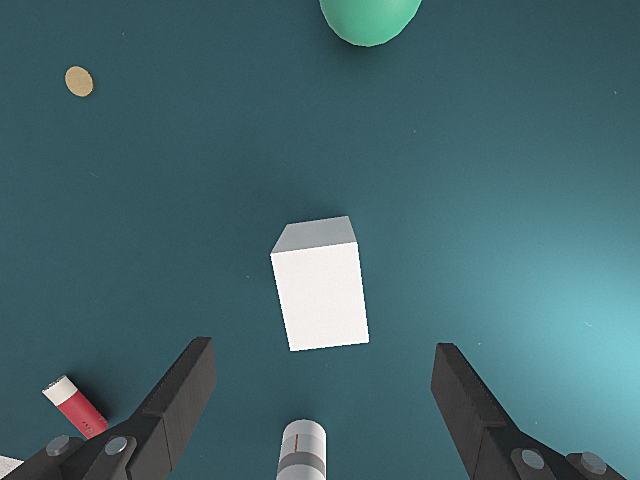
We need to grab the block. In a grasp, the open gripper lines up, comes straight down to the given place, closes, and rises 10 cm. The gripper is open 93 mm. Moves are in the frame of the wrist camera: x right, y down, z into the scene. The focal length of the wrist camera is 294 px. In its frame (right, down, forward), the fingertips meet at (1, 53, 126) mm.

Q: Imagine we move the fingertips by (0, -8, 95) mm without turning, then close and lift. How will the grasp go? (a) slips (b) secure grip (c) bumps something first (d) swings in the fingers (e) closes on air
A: b

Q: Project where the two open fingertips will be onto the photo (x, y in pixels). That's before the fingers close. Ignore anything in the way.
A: (259, 297) and (383, 300)

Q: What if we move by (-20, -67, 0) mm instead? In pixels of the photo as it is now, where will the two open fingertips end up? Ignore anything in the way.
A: (167, 204) and (385, 208)

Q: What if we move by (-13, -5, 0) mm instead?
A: (183, 349) and (401, 354)

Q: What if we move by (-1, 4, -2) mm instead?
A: (211, 371) and (432, 377)
